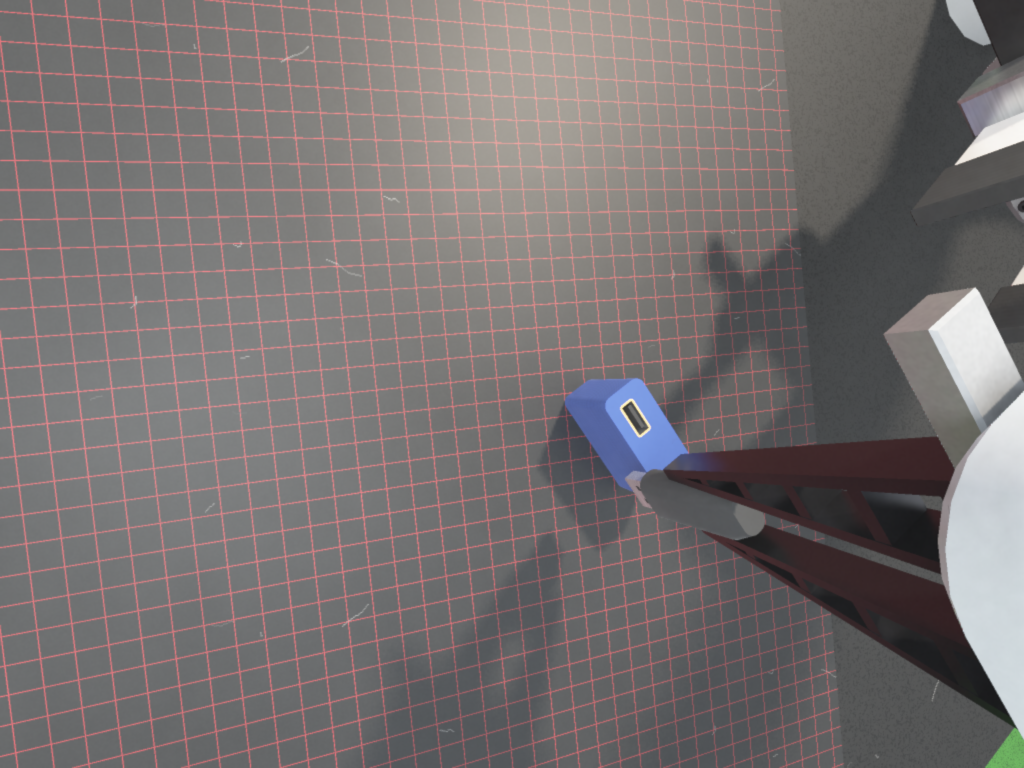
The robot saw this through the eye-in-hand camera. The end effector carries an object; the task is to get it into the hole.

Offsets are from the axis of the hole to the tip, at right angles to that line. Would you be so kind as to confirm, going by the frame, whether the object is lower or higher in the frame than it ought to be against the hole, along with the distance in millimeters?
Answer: Lower, 23.5 mm

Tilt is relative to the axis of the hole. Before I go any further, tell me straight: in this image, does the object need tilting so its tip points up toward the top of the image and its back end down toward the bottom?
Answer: Yes

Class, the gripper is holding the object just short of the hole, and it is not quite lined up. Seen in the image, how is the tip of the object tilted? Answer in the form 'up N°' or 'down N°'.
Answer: down 4.4°
